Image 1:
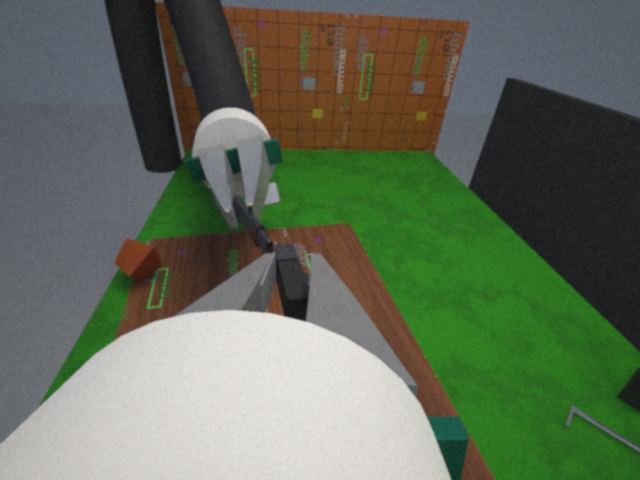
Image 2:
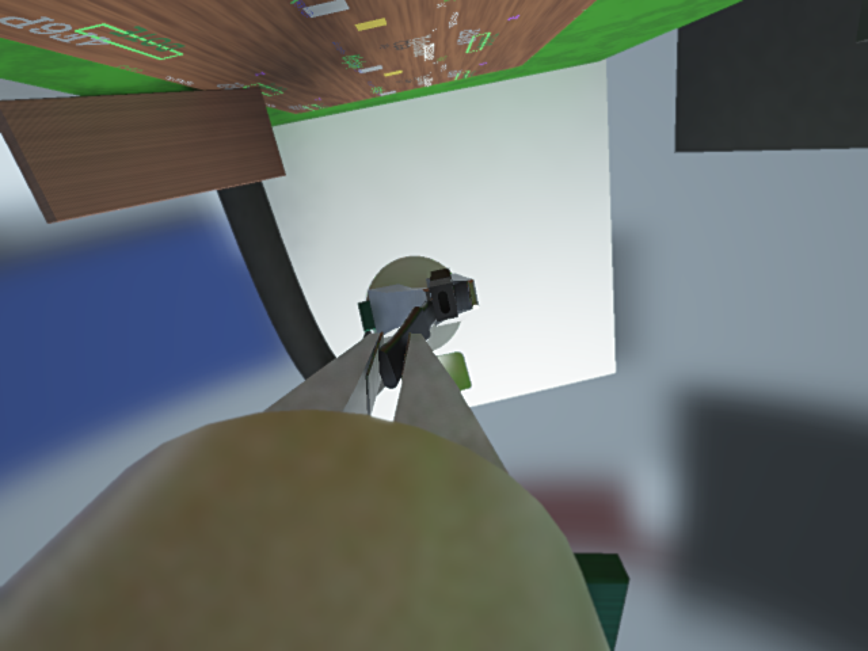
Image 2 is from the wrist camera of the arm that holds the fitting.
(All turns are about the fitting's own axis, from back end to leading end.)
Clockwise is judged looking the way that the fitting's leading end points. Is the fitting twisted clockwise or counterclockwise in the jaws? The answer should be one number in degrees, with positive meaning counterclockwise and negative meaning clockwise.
18
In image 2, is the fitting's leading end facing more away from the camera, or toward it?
away
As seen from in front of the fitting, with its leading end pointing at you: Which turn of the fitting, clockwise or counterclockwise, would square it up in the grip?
counterclockwise
